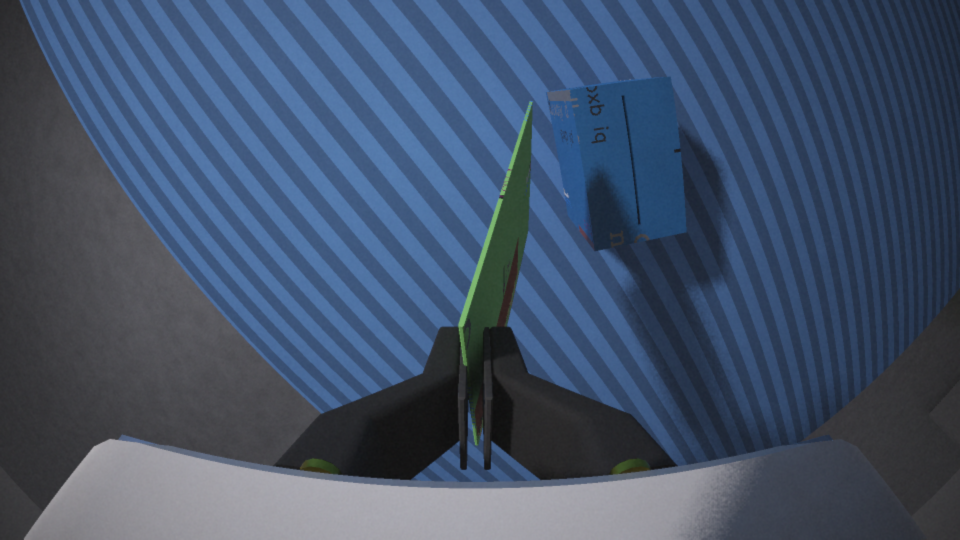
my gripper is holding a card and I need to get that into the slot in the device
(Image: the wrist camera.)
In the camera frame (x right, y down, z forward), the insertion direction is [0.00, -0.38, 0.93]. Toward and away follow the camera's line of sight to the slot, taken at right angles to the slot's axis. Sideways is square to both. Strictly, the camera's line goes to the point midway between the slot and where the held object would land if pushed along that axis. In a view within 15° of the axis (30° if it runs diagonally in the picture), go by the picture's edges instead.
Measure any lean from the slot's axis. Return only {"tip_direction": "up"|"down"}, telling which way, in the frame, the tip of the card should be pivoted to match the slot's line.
{"tip_direction": "down"}
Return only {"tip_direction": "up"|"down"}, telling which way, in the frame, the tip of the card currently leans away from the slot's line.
{"tip_direction": "up"}
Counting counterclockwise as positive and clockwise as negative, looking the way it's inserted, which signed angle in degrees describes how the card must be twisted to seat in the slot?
13°
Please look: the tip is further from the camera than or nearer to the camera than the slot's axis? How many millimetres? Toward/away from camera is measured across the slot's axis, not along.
37.6 mm nearer
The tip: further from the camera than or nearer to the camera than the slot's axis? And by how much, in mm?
37.6 mm nearer
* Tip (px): (529, 172)
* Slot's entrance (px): (632, 162)
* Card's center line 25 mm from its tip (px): (518, 217)
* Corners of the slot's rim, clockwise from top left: (622, 98), (624, 98), (640, 222), (638, 223)
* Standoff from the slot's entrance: 18.7 mm
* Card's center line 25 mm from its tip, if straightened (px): (539, 186)
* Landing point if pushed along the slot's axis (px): (523, 164)
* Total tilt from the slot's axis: 27 deg
